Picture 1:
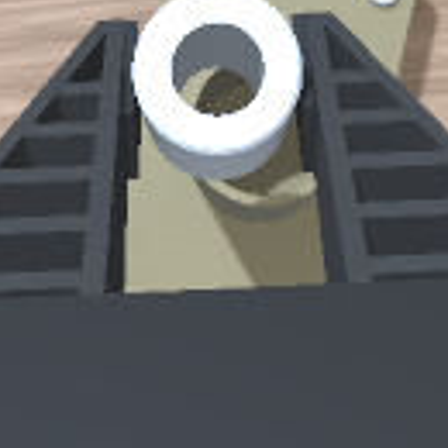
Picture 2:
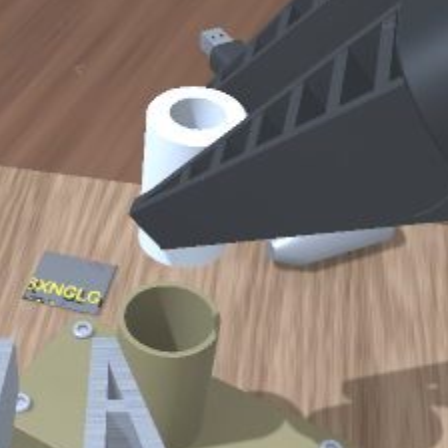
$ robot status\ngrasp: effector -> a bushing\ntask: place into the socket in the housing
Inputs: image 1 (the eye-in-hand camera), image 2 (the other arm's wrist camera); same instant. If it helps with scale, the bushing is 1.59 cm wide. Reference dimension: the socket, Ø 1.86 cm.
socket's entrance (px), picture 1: (264, 122)
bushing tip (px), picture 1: (217, 107)
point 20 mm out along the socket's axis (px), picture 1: (269, 100)
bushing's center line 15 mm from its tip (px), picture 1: (217, 86)
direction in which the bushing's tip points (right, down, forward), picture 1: [-0.02, 0.28, 0.96]
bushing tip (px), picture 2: (182, 236)
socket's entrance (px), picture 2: (169, 317)
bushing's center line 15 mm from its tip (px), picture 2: (191, 168)
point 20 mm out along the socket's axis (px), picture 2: (177, 245)
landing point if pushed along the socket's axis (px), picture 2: (170, 341)
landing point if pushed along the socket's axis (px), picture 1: (217, 137)

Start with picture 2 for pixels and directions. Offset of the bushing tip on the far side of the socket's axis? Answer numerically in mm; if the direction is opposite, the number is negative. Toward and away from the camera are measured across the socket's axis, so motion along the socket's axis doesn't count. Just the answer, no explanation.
-6.3

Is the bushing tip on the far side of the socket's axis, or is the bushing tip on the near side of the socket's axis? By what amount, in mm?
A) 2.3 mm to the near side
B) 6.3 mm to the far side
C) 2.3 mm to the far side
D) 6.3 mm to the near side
D

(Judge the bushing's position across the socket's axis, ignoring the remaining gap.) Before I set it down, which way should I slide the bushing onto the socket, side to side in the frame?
Left
